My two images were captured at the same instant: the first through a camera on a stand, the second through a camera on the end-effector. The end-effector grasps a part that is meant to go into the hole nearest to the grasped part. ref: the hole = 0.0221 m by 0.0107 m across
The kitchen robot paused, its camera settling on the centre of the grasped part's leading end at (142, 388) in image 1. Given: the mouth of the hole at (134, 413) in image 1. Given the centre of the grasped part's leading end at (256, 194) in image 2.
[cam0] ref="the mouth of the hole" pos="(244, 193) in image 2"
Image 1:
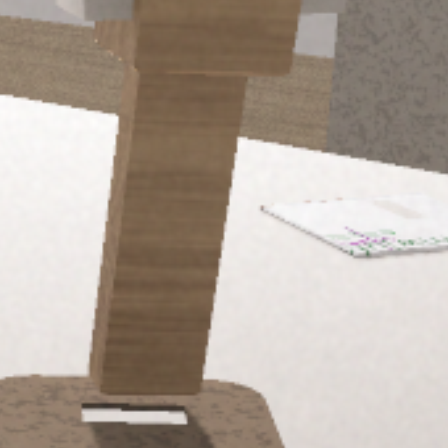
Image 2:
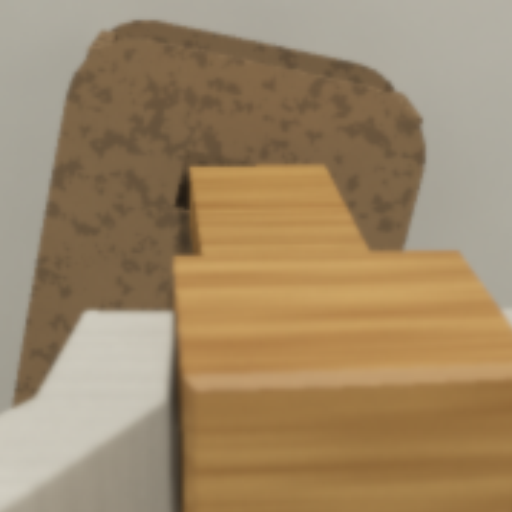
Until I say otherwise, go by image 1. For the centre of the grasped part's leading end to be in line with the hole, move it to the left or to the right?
Left
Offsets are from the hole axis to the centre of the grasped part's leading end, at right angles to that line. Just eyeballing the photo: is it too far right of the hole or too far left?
It's too far right.
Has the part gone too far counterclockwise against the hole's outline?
Yes
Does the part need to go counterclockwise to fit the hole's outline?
No
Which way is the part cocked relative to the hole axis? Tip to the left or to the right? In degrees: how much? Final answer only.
Left, 4°
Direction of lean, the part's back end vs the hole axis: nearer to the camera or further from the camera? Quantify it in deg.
Nearer, 1°
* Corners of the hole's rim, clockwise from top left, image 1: (81, 402), (184, 405), (189, 424), (83, 421)
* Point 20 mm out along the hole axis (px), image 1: (139, 324)
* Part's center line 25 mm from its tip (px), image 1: (157, 277)
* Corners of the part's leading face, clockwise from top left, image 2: (197, 172), (315, 170), (314, 216), (197, 218)
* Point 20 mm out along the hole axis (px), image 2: (246, 227)
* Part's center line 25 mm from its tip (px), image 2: (271, 244)
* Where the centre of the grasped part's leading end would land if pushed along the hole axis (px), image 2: (255, 186)
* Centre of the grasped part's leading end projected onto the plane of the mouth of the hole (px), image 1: (141, 410)
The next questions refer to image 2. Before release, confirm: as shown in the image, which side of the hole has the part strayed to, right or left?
Right
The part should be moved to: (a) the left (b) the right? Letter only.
a
